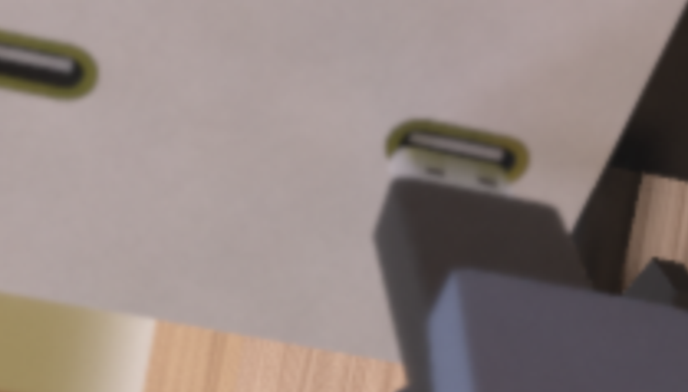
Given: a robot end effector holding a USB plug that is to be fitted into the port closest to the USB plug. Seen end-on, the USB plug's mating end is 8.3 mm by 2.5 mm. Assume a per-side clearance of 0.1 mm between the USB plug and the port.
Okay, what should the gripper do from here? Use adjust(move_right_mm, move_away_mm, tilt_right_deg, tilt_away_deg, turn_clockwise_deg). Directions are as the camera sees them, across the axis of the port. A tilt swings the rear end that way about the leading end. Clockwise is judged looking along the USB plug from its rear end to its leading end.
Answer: adjust(0.9, -0.1, -4, 9, 1)
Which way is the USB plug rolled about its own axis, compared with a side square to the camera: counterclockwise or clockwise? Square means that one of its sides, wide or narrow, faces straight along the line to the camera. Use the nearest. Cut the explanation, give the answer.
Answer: Clockwise
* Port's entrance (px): [457, 153]
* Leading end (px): [447, 170]
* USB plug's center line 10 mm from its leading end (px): [472, 244]
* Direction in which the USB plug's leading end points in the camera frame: [-0.07, -0.51, 0.86]
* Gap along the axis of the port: 2 mm
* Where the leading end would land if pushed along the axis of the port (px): [445, 156]
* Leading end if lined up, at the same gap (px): [460, 166]
